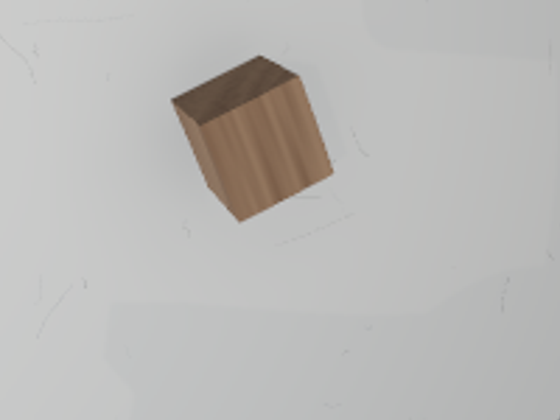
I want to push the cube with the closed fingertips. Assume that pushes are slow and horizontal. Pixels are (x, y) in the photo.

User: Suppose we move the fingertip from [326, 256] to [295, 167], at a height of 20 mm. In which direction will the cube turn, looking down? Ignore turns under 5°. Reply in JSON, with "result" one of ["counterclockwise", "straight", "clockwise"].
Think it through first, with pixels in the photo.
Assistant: In the photo, it goes mostly up.
The center of mass is at [251, 135]. Projected to the push's height, it's at [261, 143].
The push's line passes right of the center of mass.
Pushing up, right of the center of mass, turns it counterclockwise.
Answer: {"result": "counterclockwise"}
